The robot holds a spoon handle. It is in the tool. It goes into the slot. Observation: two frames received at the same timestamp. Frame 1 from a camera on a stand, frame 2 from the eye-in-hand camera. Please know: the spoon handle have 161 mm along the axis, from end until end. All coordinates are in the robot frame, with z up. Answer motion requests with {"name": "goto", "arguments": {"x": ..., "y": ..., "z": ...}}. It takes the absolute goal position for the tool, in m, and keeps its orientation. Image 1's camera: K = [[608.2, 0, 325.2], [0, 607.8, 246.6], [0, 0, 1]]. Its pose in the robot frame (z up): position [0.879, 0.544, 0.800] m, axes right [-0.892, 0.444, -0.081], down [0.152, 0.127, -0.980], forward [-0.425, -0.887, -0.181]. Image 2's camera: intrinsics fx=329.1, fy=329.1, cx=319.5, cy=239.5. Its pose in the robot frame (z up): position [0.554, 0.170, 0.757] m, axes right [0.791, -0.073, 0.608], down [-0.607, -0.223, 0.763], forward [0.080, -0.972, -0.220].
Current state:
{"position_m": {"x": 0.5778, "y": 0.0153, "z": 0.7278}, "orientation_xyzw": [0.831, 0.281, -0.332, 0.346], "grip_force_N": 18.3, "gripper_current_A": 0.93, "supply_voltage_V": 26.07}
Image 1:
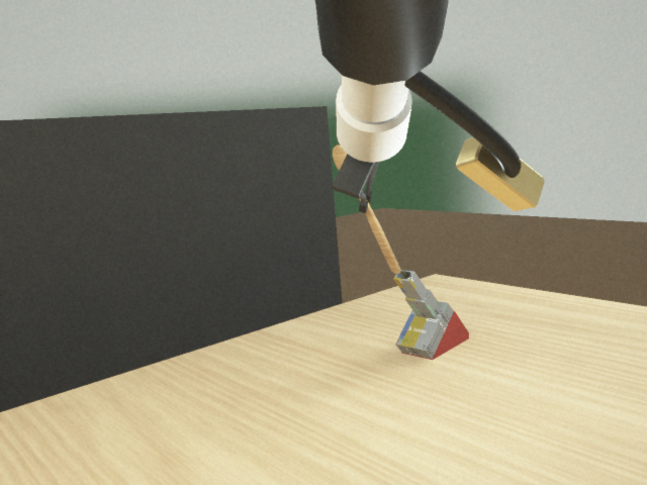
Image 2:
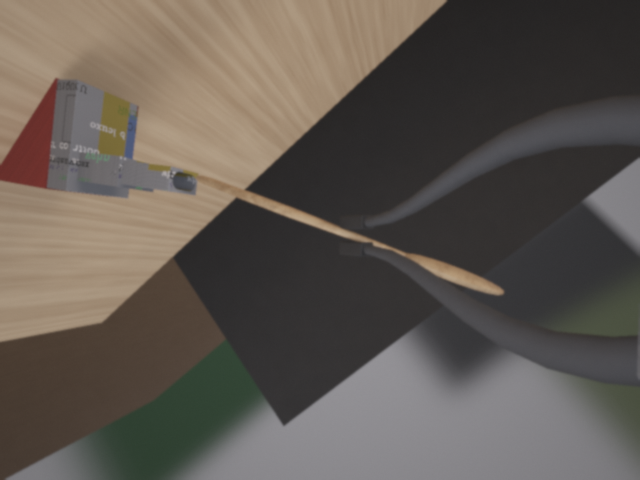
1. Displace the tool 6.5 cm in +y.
{"name": "goto", "arguments": {"x": 0.5778, "y": 0.0803, "z": 0.7278}}
